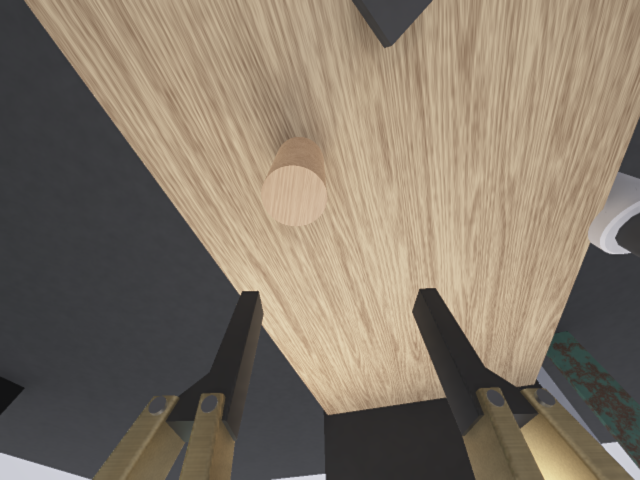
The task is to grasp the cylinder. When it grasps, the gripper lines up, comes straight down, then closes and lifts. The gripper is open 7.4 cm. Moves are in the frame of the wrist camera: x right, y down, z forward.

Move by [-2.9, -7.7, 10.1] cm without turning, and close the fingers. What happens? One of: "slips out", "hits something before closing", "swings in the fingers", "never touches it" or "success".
success

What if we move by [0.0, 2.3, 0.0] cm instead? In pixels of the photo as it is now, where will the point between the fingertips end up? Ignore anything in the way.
[338, 349]

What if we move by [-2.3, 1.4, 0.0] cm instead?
[290, 331]

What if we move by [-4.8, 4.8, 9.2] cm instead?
[274, 330]

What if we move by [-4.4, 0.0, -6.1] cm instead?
[170, 368]
